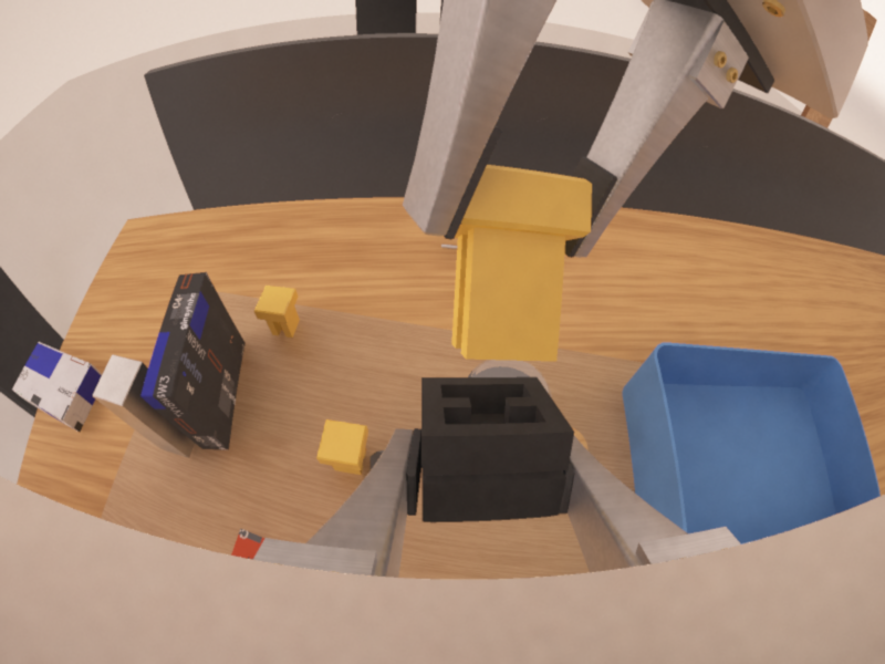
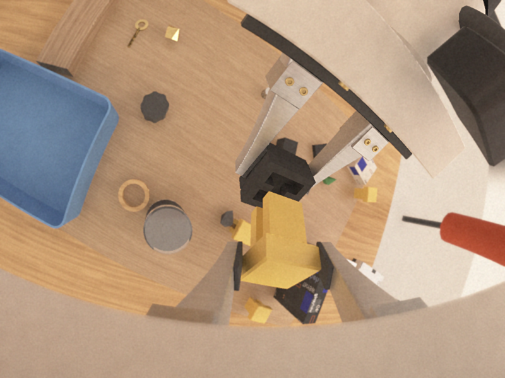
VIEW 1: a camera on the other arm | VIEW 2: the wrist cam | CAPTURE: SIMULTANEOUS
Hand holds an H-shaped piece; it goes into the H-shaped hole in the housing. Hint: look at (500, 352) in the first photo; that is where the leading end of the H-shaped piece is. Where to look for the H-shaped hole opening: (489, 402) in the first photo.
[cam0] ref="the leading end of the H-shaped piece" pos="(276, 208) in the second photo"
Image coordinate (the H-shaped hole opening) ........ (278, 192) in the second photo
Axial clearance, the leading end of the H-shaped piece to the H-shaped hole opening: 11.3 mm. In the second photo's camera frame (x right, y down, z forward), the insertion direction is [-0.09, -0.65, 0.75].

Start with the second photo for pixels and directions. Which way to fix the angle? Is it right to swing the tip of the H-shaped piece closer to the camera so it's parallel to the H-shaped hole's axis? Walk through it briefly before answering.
Tip at (276, 208)
30 mm back along its center line: (278, 260)
If it were straight, that would be at (286, 256)
The difference has a component of 2.7 px farther from the camera
At about 1.15 px/mm, that's 2.7 / 1.15 = 2.3 mm
Its tail end leans asin(2.3 / 30) = 4° that way, so its tip points closer to the camera
Answer: No
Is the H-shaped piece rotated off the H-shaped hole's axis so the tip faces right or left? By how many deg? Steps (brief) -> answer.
Tip at (276, 208)
30 mm back along its center line: (278, 260)
If it were straight, that would be at (286, 256)
The difference has a component of 9.1 px left
At about 2.25 px/mm, that's 9.1 / 2.25 = 4.0 mm
Its tail end leans asin(4.0 / 30) = 8° that way, so its tip points right
Answer: Right, 8 degrees
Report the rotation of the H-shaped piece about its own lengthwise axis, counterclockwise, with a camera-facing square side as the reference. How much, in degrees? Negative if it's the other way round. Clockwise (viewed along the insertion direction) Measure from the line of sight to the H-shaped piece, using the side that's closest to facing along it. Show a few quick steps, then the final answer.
Across its tip, its midline runs from (259, 202) to (291, 213)
Square to the camera, that would run from (257, 208) to (294, 207)
So it's rolled about 32° clockwise
Answer: -32
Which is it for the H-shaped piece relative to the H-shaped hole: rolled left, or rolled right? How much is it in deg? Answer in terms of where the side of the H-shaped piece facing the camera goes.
Left, 4 degrees
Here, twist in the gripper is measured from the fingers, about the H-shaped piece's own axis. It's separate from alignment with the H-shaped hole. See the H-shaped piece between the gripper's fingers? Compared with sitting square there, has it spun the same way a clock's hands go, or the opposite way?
It has spun the same way as a clock's hands, by 26°.
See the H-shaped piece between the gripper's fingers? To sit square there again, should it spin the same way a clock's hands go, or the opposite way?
It should spin the opposite way to a clock's hands, by 26°.
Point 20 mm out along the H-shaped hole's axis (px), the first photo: (494, 316)
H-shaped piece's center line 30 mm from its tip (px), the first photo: (508, 218)
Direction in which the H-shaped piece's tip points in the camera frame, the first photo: [-0.06, 0.99, 0.12]
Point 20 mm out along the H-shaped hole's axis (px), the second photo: (285, 219)
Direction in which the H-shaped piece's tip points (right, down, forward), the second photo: [0.03, -0.73, 0.68]
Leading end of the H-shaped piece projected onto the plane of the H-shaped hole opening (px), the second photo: (272, 193)
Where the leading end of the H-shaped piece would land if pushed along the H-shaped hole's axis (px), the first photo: (497, 398)
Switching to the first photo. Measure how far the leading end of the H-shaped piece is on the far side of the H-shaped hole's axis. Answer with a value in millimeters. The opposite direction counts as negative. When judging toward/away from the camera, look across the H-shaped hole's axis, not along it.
2.5
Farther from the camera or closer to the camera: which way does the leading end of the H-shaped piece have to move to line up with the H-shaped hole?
Closer
